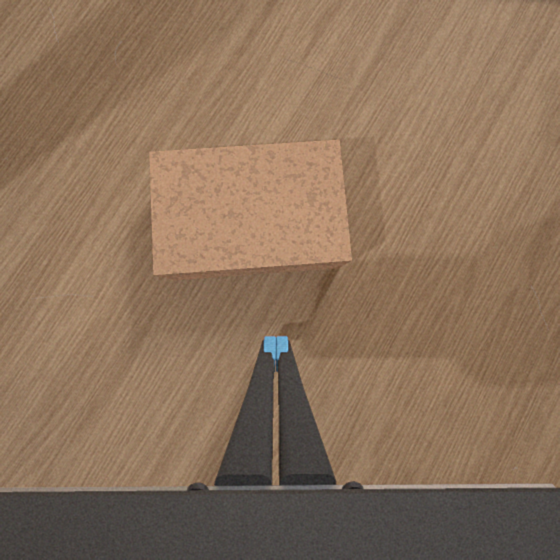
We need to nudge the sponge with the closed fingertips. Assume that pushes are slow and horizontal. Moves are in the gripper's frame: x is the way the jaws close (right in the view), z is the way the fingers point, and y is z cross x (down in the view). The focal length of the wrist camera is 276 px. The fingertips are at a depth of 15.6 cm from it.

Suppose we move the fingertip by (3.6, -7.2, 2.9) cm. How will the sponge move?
It slides, and turns counterclockwise by about 30° (seen from above).

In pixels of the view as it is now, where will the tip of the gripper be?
(337, 209)

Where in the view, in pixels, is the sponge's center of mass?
(251, 214)

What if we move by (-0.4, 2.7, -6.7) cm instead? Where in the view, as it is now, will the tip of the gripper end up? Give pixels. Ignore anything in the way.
(263, 502)
